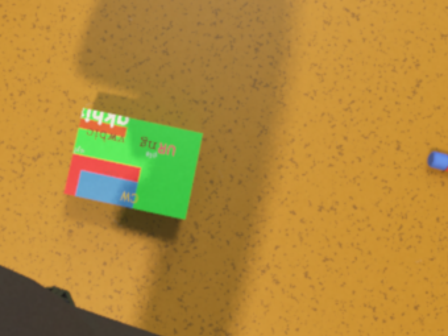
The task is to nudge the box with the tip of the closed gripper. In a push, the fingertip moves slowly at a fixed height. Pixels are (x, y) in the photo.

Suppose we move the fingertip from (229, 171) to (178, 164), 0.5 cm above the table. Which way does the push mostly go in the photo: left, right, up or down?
left

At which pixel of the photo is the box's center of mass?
(134, 163)

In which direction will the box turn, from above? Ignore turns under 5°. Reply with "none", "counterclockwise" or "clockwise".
none
